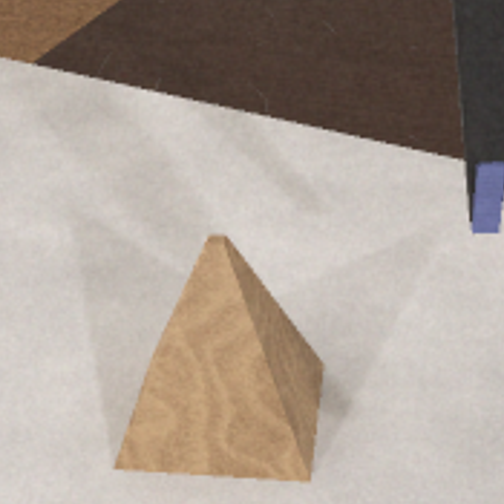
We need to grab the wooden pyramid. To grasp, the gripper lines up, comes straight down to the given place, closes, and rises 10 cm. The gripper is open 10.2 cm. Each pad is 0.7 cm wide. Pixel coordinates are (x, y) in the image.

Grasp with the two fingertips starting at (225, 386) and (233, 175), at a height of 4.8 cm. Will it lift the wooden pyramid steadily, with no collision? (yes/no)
yes
